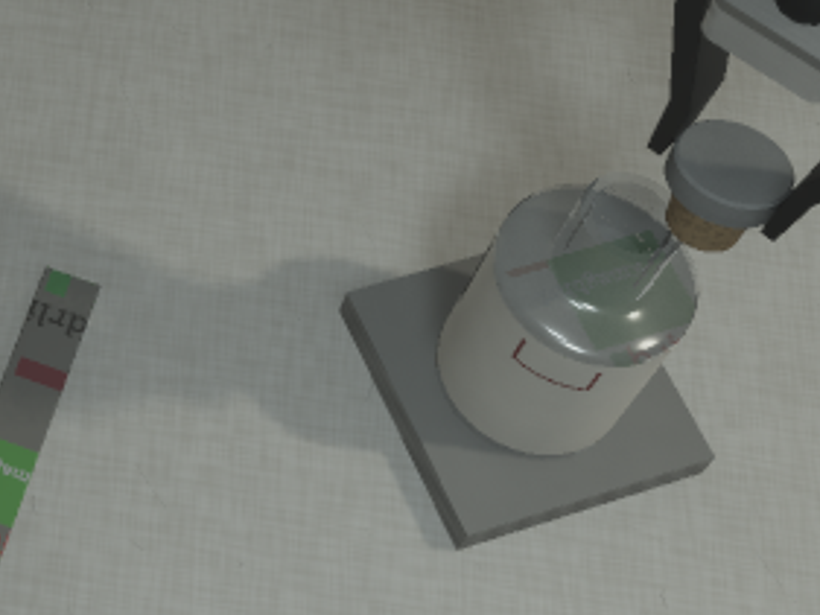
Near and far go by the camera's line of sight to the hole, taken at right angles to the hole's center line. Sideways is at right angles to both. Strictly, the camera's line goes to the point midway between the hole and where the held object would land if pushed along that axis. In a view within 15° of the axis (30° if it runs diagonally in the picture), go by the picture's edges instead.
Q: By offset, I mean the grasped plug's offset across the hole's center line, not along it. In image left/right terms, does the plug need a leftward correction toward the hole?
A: Yes
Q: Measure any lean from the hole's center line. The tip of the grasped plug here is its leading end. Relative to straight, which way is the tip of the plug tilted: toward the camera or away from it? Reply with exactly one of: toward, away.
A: toward
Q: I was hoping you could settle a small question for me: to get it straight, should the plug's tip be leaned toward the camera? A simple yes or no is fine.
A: No
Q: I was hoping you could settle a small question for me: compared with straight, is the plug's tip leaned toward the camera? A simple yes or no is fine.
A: Yes
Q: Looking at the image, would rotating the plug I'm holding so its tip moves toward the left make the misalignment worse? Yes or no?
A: No
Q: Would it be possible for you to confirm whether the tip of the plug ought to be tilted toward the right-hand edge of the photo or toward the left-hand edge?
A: It ought to be tilted toward the left-hand edge.
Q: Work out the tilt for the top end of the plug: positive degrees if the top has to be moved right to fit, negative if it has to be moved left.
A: +6°
